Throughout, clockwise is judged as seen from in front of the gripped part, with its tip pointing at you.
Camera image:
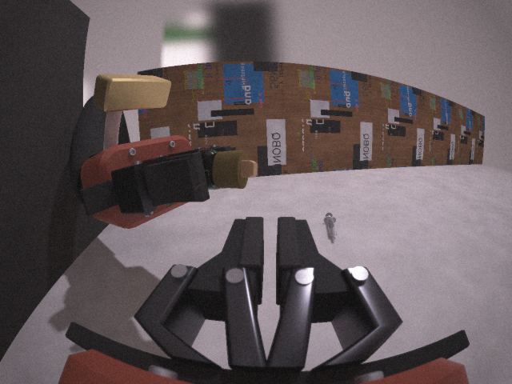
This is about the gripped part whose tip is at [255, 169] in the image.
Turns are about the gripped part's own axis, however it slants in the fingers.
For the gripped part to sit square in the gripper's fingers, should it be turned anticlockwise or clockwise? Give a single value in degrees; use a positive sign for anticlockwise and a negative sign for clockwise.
17
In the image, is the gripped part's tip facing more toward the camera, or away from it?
toward
